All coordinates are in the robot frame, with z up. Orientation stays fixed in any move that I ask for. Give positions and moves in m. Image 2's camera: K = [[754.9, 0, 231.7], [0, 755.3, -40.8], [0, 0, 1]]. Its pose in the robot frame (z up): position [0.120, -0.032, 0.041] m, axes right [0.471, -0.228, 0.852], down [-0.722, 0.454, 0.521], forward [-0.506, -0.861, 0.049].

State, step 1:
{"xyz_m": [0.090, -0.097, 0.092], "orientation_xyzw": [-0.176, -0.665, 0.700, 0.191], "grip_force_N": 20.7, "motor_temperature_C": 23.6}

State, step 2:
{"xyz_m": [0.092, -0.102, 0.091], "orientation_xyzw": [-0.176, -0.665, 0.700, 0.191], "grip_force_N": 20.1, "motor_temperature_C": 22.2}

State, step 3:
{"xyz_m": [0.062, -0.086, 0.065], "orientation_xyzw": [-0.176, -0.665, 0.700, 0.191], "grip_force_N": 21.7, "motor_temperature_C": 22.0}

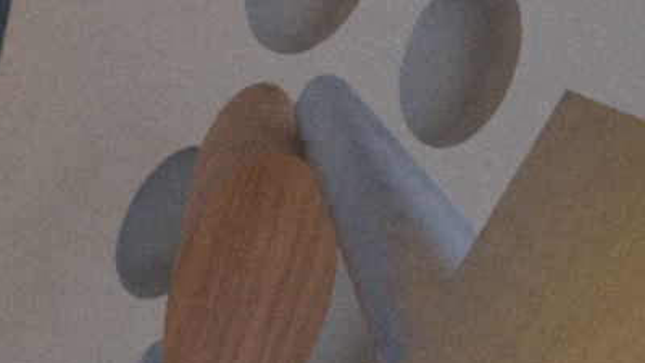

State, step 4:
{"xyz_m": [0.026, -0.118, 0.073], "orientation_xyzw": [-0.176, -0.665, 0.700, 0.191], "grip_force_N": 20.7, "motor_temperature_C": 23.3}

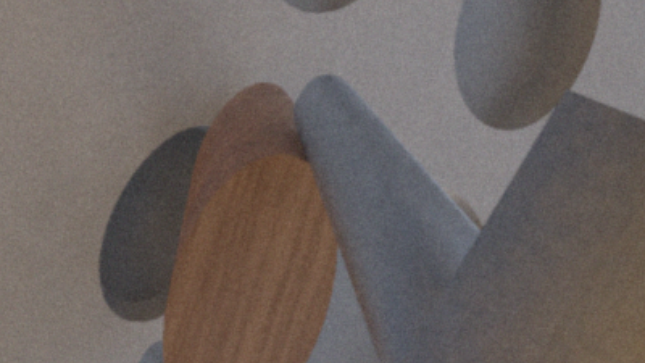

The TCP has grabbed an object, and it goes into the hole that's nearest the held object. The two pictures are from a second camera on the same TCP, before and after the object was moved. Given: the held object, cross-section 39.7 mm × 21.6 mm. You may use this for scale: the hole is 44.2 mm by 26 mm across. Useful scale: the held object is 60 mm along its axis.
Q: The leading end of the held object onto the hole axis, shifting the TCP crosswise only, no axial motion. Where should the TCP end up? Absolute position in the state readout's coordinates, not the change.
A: [0.015, -0.106, 0.066]
